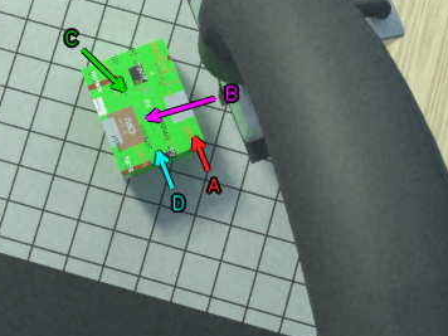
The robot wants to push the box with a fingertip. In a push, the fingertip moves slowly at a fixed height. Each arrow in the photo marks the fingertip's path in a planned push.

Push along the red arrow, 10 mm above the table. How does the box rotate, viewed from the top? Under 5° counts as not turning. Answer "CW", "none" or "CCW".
CCW
